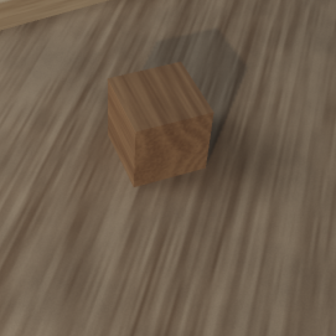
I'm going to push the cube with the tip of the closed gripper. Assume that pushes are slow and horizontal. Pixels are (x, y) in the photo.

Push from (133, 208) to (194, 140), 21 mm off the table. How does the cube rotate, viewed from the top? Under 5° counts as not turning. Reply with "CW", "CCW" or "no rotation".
CCW
